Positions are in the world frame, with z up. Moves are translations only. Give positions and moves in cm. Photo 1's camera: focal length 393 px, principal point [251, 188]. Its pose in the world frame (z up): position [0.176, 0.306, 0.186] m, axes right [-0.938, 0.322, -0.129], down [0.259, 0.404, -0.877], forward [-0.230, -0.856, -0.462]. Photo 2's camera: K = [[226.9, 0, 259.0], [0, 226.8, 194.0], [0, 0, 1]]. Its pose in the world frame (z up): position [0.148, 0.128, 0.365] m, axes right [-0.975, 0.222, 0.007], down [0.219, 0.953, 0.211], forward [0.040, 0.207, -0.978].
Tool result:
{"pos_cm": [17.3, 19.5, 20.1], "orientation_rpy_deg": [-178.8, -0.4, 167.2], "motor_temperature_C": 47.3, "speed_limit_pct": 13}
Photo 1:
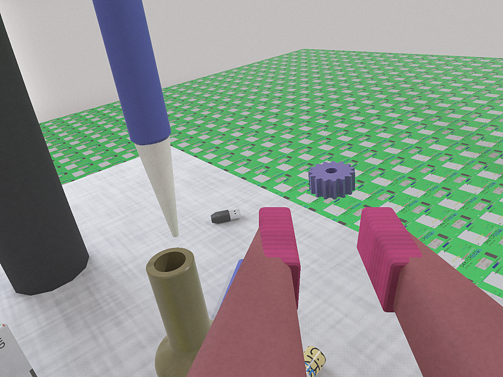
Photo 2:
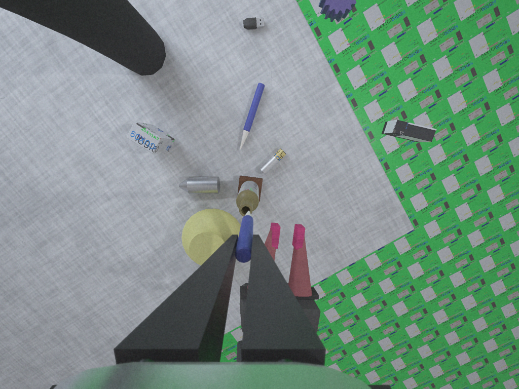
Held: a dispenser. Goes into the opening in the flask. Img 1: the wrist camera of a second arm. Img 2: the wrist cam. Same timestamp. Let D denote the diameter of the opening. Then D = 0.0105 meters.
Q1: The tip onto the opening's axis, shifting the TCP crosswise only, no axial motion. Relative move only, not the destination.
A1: [0.4, 0.0, 0.0]
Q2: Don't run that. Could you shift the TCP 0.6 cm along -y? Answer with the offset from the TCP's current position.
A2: [0.0, -0.6, 0.0]
